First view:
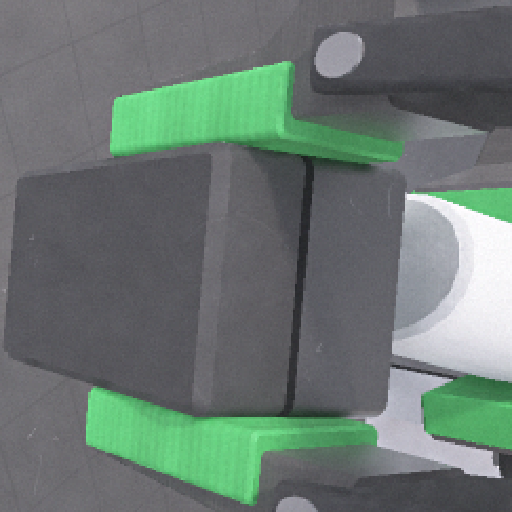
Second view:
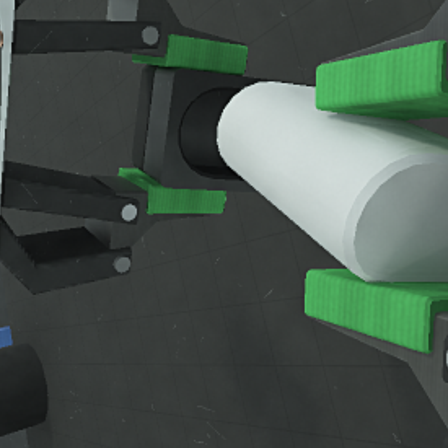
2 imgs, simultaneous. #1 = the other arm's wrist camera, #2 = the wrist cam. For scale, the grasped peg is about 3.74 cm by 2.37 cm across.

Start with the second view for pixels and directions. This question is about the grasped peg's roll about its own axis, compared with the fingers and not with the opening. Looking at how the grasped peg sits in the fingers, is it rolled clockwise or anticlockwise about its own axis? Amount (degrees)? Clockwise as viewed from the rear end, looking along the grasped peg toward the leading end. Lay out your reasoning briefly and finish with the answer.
Across its leading end, its midline runs from x=273, y=170 to x=294, y=88
Square in the fingers, that would run from x=273, y=170 to x=294, y=88
So it's rolled about 0°
Final answer: 0 degrees
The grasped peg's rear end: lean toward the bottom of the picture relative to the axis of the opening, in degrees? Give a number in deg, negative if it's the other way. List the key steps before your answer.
Leading end at x=284, y=130
50 mm back along its center line: x=428, y=216
If it were straight, that would be at x=443, y=174
The difference has a component of 44.6 px toward the bottom of the picture
At about 5.95 px/mm, that's 44.6 / 5.95 = 7.5 mm
Its rear end leans asin(7.5 / 50) = 9° that way, so its leading end points toward the top of the picture
Final answer: 9
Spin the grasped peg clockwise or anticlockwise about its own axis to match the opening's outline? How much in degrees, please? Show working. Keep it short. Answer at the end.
Across its leading end, its midline runs from x=273, y=170 to x=294, y=88
Matched to the opening, that would run from x=273, y=170 to x=294, y=88
So it's rolled about 0°
Final answer: 0 degrees
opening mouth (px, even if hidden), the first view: x=246, y=282
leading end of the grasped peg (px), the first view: x=343, y=263
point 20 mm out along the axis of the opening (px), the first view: x=341, y=290
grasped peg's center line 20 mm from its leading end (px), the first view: x=427, y=288
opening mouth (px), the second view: x=243, y=135
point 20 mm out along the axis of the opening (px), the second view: x=280, y=148
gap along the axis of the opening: 20.1 mm
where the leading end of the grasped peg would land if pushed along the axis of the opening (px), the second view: x=246, y=120
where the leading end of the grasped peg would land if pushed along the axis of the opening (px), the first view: x=248, y=254
